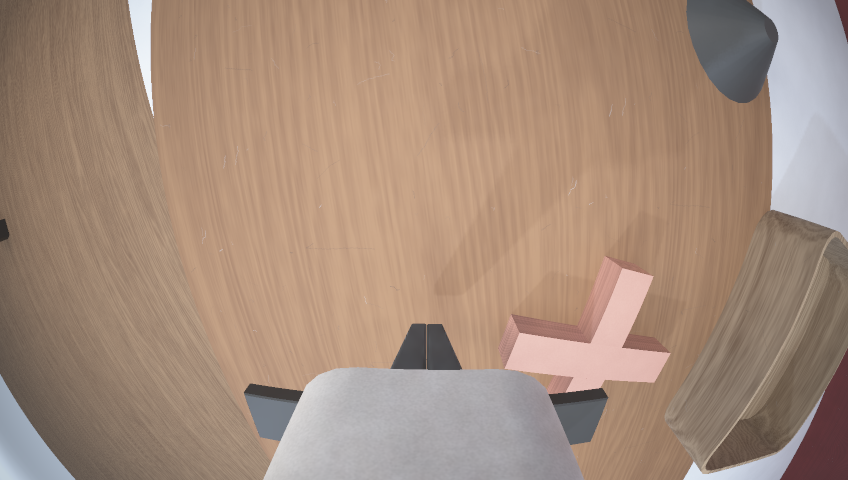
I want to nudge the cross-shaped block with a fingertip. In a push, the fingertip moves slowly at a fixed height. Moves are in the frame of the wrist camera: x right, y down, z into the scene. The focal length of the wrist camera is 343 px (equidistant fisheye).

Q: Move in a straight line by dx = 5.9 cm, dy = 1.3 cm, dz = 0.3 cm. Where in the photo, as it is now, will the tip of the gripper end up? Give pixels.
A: [546, 348]

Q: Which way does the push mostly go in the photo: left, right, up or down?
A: right

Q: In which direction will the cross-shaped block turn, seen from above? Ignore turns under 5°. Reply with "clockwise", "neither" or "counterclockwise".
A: neither
